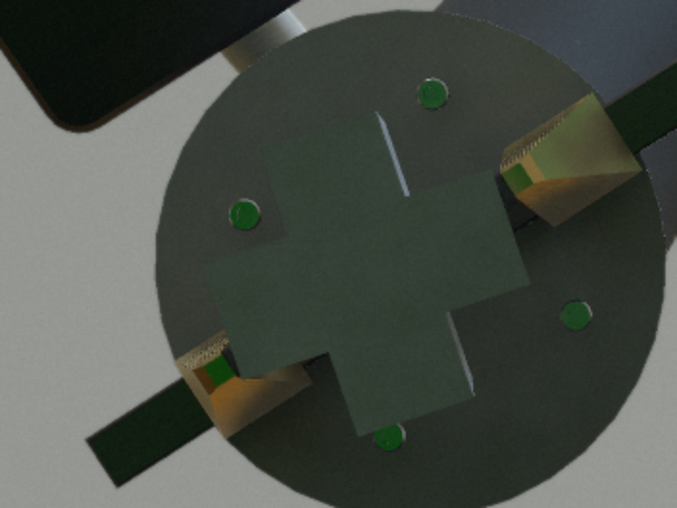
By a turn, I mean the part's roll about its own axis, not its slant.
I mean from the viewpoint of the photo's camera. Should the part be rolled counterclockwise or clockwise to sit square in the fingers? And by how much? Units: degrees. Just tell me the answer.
counterclockwise, 14°
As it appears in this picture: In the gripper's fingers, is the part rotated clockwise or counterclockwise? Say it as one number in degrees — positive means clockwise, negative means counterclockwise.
+14
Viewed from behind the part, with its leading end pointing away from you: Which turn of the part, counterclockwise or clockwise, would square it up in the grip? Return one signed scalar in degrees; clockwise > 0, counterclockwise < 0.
+14
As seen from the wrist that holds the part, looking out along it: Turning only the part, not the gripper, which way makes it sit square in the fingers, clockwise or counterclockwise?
clockwise
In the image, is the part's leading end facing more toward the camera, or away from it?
toward
